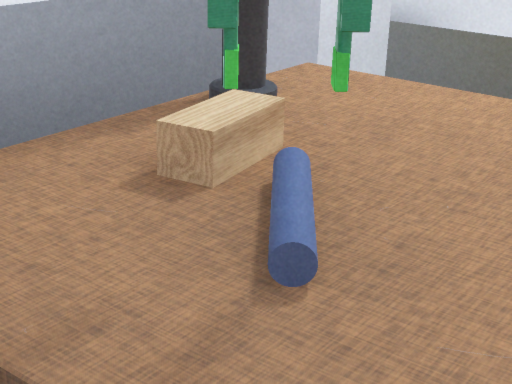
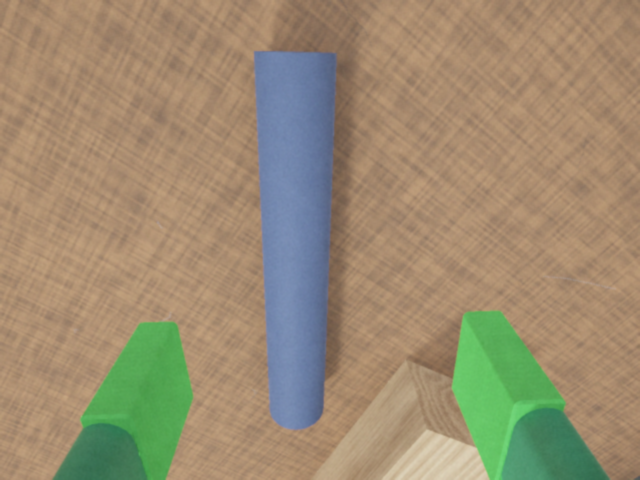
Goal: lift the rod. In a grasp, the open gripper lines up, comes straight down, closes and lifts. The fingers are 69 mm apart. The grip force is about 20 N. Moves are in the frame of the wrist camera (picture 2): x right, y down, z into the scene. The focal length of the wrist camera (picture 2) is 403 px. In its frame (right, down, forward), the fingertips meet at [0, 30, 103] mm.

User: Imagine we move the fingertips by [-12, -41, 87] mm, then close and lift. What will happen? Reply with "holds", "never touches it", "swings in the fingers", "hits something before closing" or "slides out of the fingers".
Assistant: slides out of the fingers

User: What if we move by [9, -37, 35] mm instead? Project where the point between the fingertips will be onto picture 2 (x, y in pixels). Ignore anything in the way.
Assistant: [347, 217]

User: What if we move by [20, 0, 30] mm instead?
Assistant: [382, 330]

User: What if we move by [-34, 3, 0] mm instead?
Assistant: [190, 367]

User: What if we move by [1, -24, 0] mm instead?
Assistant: [324, 261]

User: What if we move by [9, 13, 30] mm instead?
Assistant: [347, 371]

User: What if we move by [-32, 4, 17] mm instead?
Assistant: [214, 351]

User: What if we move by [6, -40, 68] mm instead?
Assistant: [335, 216]
